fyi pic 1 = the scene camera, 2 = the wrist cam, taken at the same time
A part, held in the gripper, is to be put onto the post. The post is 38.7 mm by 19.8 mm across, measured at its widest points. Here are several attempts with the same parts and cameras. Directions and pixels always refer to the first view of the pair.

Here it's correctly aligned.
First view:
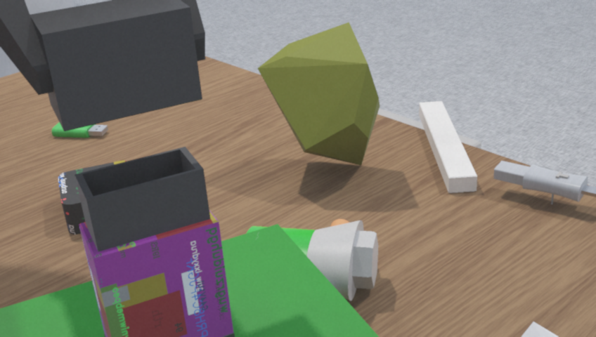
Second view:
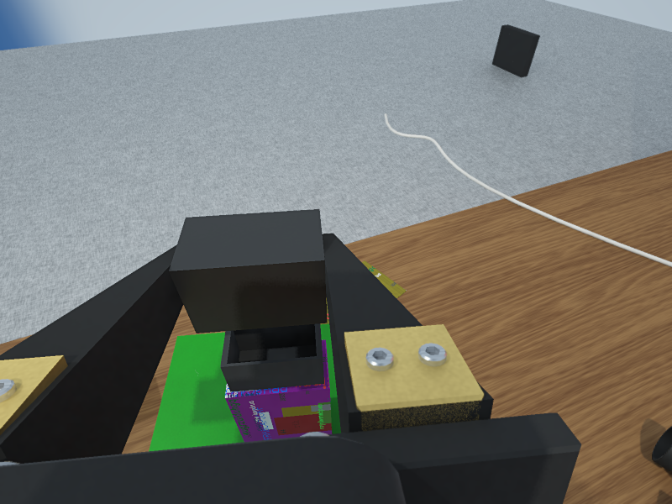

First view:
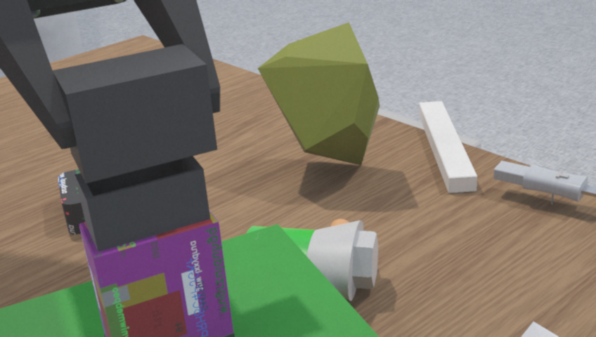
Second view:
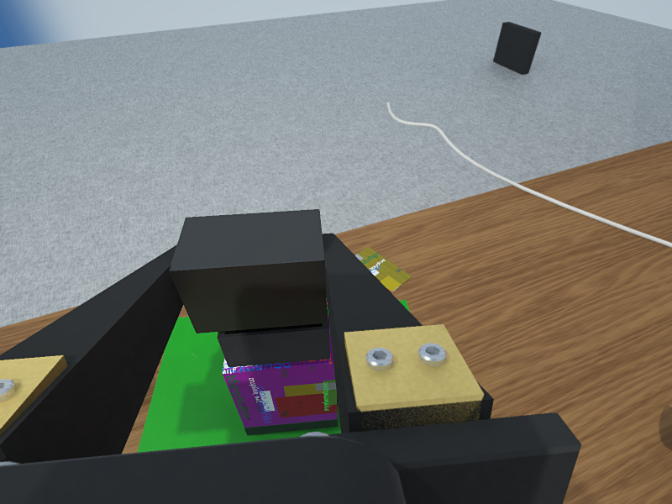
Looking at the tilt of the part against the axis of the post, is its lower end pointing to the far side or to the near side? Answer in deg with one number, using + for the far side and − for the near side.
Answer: 0
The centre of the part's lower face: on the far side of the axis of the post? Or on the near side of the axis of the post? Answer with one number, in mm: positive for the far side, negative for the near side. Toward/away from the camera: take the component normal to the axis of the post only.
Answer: 0.7
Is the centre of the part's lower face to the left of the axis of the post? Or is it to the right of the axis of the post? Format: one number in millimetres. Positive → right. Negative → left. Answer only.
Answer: 2.8
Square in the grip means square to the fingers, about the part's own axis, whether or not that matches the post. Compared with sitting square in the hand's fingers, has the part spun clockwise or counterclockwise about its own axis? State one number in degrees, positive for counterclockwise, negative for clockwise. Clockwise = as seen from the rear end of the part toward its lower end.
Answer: 0

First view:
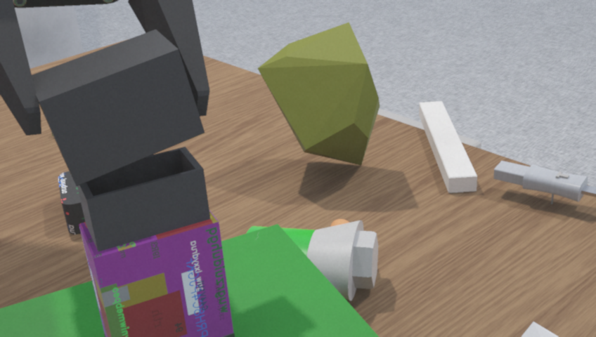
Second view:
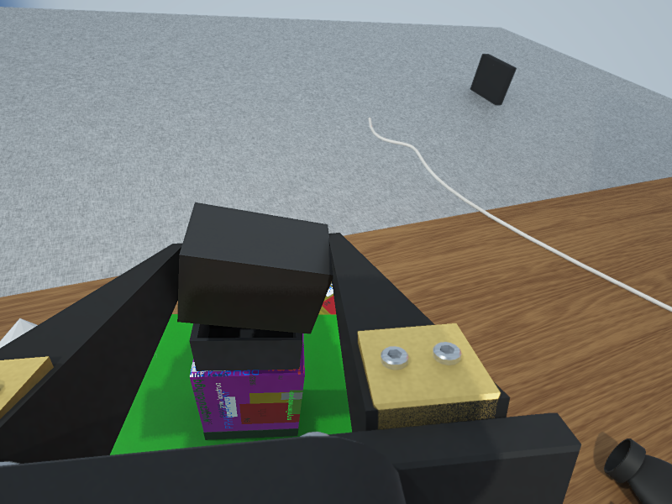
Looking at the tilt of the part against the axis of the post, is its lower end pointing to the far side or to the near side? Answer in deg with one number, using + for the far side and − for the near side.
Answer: 2
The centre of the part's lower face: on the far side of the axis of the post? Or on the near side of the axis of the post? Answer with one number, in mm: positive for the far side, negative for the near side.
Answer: 0.0
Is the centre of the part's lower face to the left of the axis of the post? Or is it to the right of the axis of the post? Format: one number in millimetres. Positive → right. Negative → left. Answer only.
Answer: -0.4
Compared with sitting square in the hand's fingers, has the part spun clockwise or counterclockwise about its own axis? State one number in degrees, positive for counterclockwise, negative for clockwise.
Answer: 0

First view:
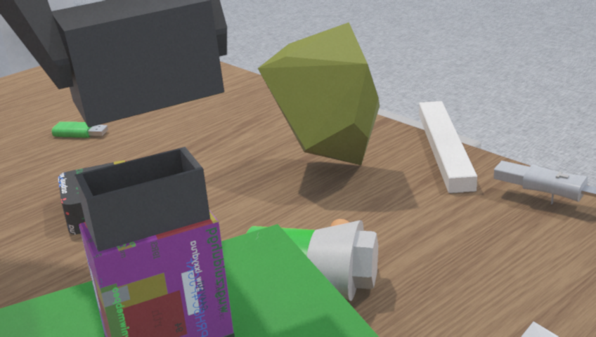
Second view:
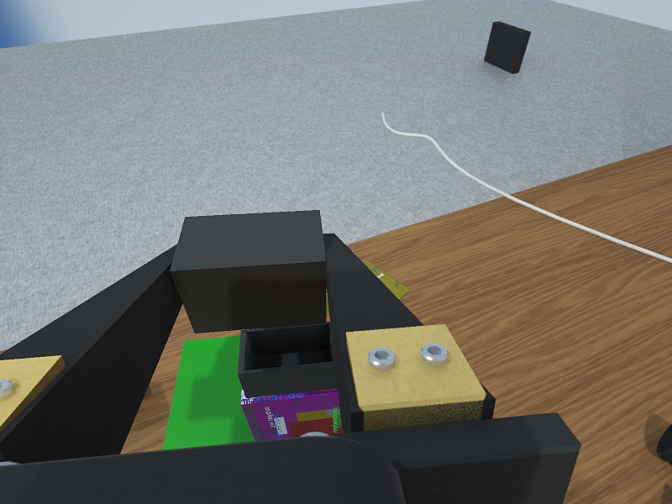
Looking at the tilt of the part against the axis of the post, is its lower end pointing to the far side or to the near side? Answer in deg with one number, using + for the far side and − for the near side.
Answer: 0
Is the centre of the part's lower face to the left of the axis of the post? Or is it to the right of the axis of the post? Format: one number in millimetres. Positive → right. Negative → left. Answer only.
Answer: 7.1
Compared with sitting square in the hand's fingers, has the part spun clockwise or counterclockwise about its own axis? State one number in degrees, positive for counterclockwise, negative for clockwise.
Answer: 1

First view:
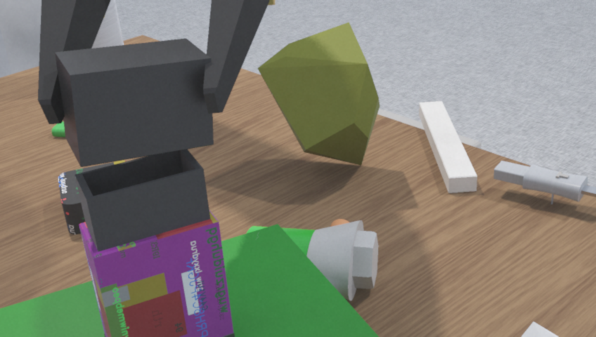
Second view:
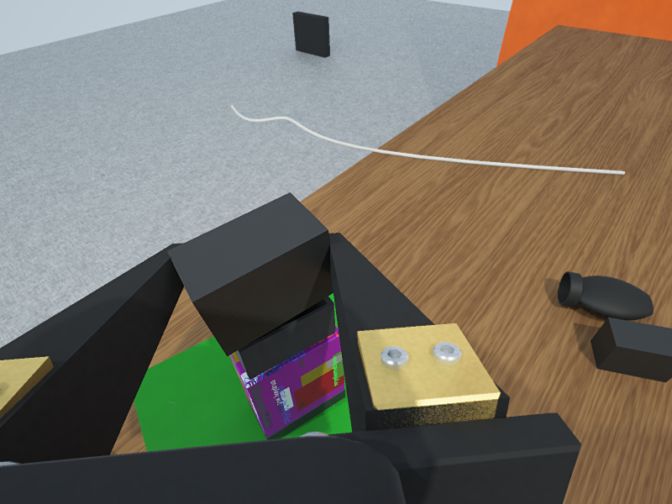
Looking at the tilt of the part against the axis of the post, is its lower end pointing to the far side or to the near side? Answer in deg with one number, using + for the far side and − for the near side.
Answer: -1
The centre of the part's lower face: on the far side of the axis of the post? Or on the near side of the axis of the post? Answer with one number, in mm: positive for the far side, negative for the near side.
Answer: 2.6
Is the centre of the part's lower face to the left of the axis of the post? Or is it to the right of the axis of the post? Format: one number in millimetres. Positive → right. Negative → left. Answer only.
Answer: 1.9
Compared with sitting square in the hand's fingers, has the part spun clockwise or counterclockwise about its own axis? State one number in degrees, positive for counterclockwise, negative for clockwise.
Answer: 28
